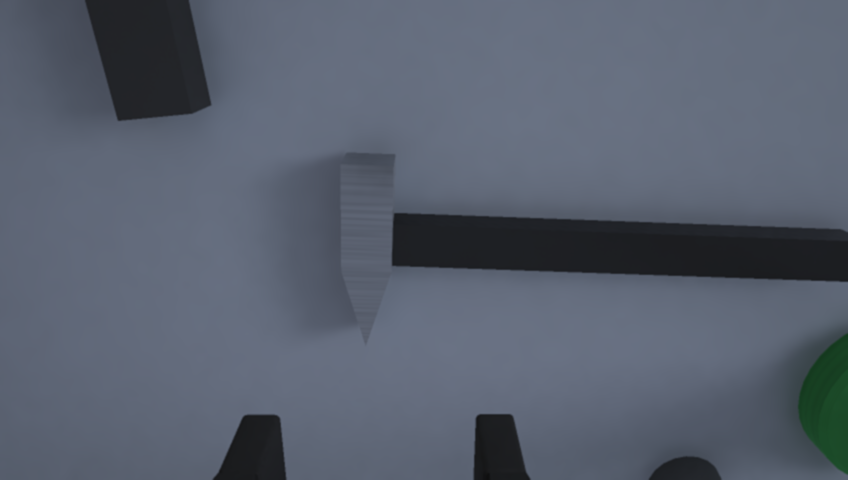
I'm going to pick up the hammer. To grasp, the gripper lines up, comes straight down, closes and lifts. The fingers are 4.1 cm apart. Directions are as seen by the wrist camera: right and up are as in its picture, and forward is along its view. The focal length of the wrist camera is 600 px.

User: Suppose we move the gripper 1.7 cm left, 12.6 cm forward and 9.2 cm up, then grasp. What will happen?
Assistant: The fingers miss it, and close on air.

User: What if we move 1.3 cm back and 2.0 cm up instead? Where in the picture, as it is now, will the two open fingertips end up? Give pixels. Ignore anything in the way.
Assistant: (267, 369) and (480, 369)

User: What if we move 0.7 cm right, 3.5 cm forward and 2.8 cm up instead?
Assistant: (340, 302) and (489, 302)

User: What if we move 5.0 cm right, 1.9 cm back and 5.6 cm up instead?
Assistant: (529, 176) and (751, 176)

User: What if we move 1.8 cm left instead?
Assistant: (202, 448) and (393, 447)

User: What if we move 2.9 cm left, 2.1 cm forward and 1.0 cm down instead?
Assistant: (188, 457) and (352, 457)

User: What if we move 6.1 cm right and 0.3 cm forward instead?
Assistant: (566, 444) and (752, 443)
